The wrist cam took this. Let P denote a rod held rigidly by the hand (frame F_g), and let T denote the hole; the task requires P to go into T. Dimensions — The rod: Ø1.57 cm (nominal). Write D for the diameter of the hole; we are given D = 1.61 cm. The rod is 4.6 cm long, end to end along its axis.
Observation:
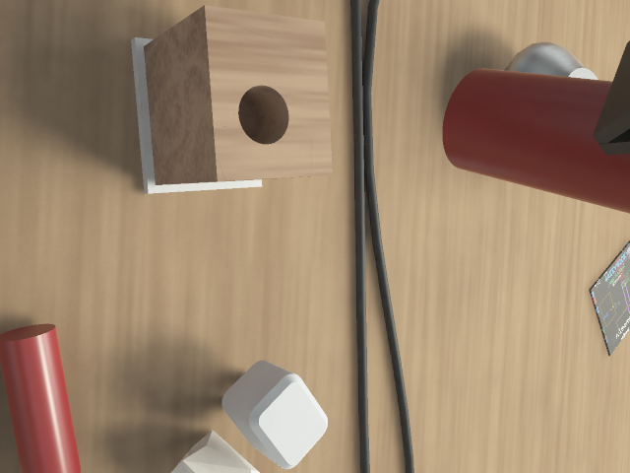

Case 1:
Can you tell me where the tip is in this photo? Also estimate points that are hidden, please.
[474, 120]
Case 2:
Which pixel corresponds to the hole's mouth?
[264, 115]
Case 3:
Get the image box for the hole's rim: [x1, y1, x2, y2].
[238, 85, 288, 144]
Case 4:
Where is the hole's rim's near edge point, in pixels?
[239, 119]
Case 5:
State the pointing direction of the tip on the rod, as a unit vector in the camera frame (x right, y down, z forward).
[-0.63, -0.30, 0.72]
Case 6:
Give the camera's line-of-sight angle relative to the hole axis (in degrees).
31°
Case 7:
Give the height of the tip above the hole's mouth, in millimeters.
78.1 mm
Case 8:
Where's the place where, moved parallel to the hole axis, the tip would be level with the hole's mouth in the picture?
[241, 153]
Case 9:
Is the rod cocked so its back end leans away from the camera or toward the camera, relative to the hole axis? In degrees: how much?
away, 2°
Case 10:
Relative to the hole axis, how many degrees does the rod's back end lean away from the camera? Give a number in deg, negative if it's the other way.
2
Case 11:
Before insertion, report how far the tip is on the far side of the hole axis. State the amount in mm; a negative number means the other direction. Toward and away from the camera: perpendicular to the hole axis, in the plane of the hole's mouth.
-9.6
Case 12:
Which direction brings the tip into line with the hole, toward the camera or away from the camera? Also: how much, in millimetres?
away, 9.6 mm
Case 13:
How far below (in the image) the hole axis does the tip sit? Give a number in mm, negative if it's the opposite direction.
9.0
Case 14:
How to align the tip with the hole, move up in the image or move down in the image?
up
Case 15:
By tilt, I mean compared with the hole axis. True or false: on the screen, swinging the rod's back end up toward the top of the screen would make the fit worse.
False
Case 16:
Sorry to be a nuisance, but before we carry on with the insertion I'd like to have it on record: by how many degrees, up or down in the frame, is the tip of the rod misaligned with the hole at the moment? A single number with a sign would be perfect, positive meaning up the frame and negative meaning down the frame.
+16°
